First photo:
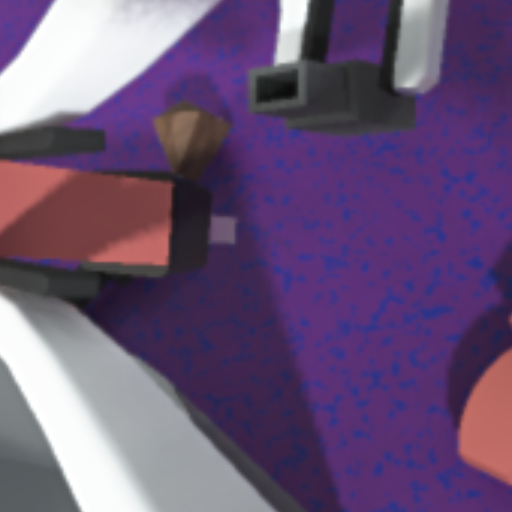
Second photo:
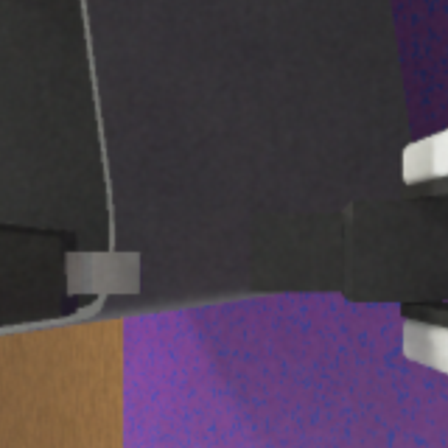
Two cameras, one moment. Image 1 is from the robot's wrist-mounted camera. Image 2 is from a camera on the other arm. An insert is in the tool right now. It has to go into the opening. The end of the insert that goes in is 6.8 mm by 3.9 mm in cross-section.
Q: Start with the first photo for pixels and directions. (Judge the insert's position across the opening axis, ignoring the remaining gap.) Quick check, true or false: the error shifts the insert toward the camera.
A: True
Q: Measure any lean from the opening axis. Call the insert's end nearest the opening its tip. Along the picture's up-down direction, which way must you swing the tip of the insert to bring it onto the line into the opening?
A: Upward
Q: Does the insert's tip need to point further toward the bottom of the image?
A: No
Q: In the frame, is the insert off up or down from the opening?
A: down
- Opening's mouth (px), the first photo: (276, 86)
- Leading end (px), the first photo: (216, 229)
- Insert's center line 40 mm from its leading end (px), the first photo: (31, 213)
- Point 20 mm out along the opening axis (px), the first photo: (204, 73)
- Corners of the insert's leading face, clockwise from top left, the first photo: (199, 216), (236, 218), (235, 243), (197, 241)
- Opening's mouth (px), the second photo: (252, 254)
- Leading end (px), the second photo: (141, 272)
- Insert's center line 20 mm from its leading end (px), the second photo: (14, 273)
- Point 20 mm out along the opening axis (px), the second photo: (103, 255)
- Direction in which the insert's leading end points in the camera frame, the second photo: [0.99, -0.01, 0.13]
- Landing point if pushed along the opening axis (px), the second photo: (259, 271)
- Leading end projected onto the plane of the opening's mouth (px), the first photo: (286, 231)
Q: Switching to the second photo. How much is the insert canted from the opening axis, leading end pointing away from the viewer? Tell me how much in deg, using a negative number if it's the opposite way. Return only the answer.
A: 2
